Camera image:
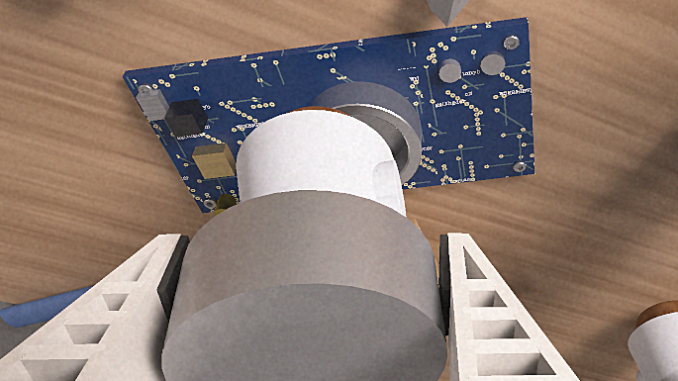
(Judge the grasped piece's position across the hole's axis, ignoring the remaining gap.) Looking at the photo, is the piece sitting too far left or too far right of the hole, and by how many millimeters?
Too far left, 13.2 mm
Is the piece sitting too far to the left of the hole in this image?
Yes
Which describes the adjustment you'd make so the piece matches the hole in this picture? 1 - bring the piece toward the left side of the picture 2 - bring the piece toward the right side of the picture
2
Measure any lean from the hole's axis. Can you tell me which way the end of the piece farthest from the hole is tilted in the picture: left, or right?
Right
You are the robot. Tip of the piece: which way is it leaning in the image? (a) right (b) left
b
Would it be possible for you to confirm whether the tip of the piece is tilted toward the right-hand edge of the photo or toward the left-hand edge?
It is tilted toward the left-hand edge.
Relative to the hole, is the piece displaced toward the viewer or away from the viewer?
Toward the viewer
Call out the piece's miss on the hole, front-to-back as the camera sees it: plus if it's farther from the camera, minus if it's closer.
-13.6 mm
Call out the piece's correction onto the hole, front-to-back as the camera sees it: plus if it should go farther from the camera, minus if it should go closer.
+13.6 mm
